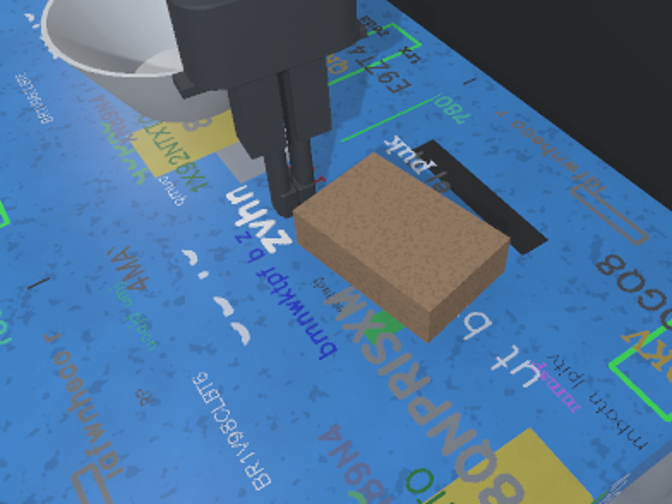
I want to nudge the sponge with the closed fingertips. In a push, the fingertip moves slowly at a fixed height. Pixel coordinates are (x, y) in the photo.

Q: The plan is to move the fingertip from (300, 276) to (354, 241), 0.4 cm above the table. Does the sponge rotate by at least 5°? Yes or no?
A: Yes
